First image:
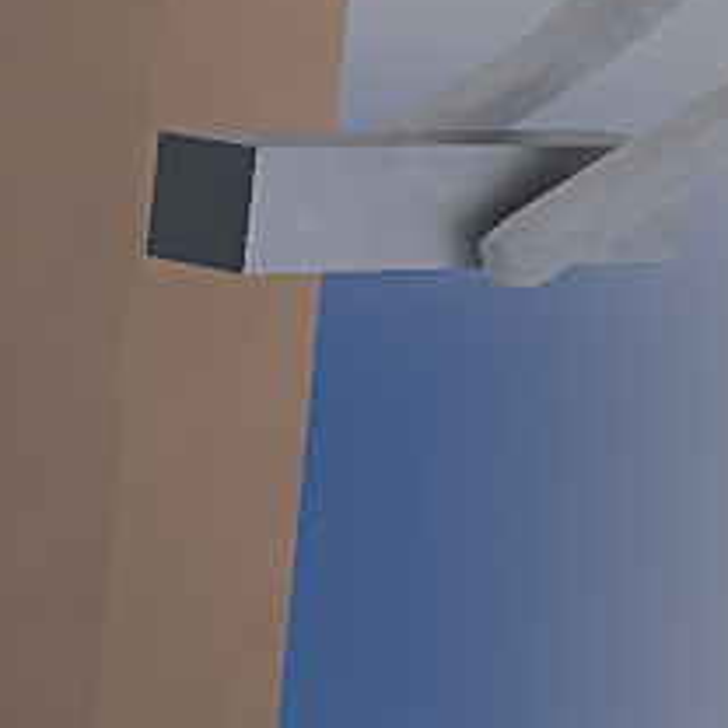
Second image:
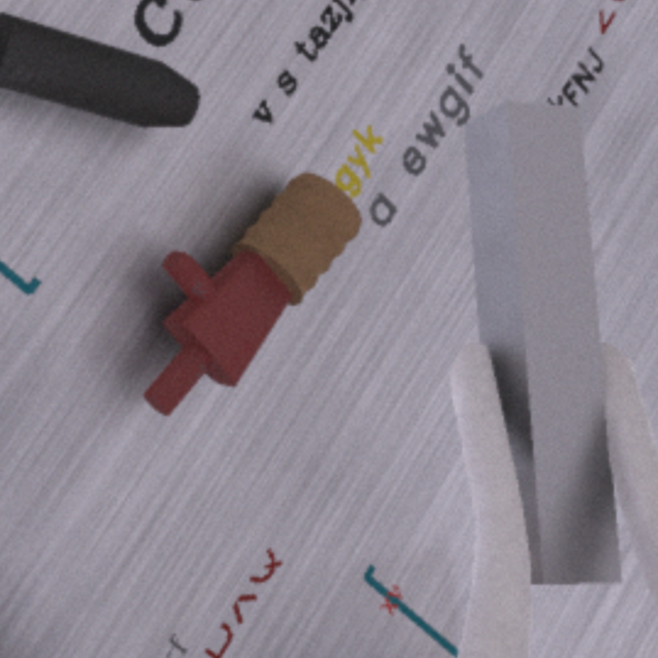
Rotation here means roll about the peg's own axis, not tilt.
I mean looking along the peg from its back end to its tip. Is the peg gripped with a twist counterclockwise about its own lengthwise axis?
no
